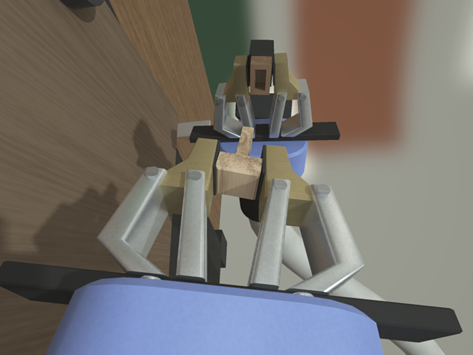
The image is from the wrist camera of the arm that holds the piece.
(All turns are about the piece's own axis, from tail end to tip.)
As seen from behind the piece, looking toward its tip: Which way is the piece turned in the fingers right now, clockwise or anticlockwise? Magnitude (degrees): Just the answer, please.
0°
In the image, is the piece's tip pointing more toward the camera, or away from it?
Away
